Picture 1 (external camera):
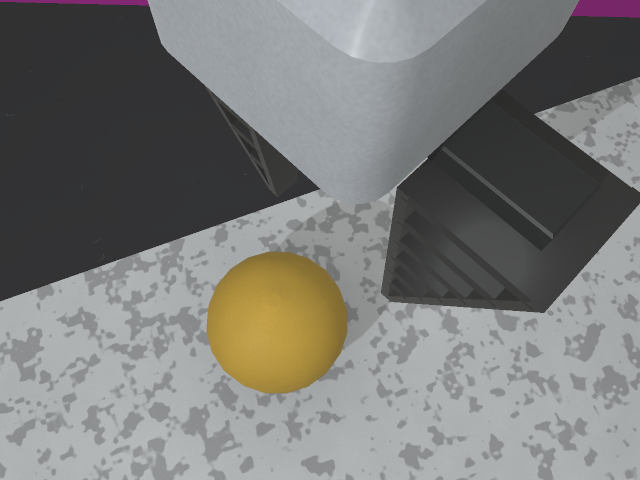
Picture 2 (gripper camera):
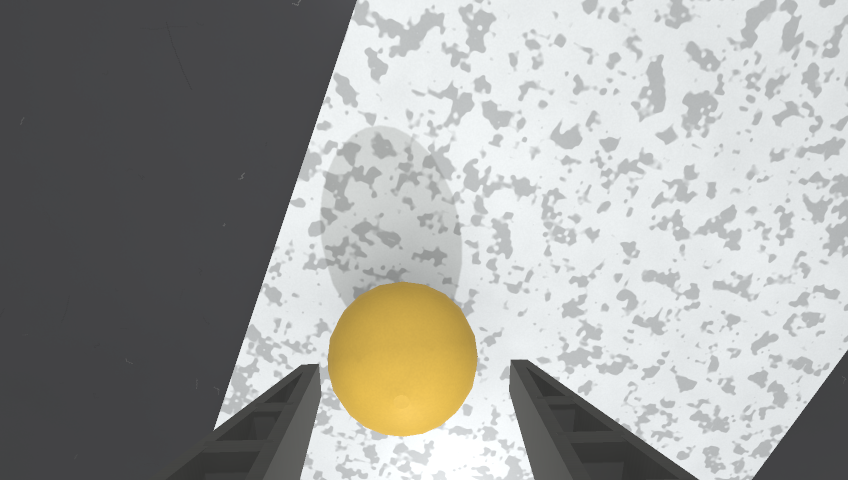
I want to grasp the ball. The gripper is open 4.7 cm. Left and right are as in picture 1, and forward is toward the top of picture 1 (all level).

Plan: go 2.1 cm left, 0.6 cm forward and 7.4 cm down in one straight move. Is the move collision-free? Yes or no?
No
